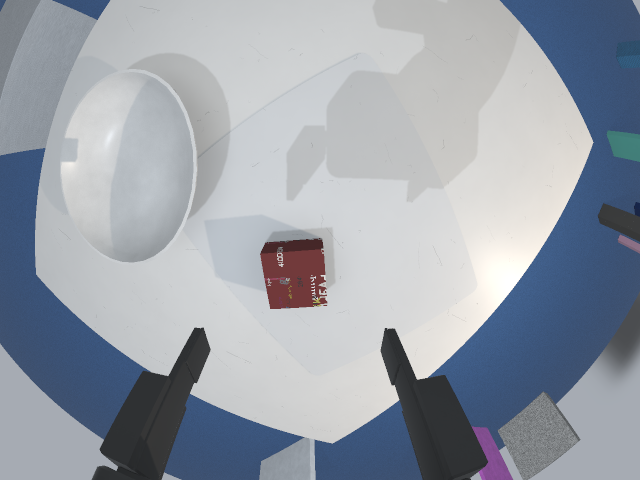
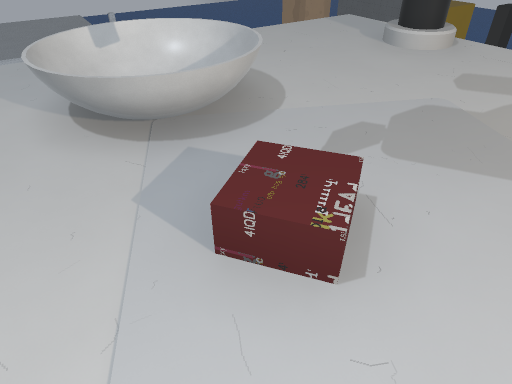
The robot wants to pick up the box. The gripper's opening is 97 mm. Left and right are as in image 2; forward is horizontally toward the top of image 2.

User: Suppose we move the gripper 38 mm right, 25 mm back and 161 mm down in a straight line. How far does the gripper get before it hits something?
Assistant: About 115 mm
